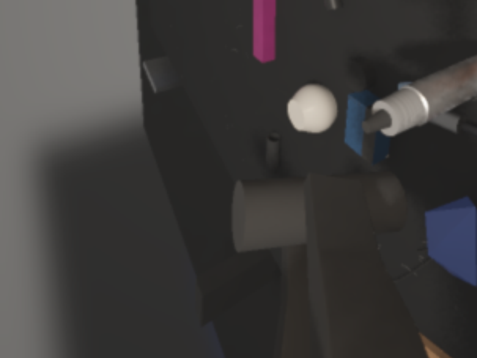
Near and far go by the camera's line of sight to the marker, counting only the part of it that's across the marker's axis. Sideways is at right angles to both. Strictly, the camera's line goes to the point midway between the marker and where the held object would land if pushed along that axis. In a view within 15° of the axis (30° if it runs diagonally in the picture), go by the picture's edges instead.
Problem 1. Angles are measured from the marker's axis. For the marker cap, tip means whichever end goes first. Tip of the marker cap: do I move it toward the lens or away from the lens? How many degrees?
Away from the lens, 2°
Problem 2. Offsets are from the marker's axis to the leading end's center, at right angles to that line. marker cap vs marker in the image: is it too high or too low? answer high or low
low
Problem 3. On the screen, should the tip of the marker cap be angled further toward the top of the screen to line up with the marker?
Yes
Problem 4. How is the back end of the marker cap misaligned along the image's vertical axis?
Tilted up
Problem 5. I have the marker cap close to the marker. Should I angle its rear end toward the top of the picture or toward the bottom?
Bottom
